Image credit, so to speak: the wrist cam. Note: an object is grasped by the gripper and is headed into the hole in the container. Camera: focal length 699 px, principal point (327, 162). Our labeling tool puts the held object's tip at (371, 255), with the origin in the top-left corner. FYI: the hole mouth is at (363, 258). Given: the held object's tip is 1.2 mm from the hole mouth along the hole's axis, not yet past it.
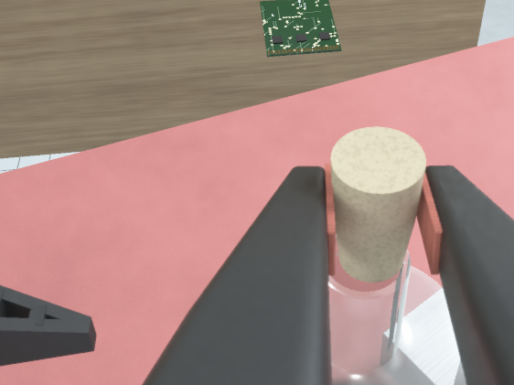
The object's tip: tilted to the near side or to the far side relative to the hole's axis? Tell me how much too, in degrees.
0°
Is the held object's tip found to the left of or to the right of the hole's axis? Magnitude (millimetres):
right, 1.6 mm
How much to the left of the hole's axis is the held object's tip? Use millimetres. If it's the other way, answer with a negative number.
-1.6
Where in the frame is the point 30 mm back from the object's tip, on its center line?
(378, 161)
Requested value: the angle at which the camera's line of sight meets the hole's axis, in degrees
37°
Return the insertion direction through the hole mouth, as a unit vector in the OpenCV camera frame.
[-0.01, 0.71, 0.70]
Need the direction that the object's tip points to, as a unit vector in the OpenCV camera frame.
[0.00, 0.71, 0.71]
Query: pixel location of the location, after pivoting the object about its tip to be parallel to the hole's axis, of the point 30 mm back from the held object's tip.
(379, 161)
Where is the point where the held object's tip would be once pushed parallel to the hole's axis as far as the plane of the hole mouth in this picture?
(371, 259)
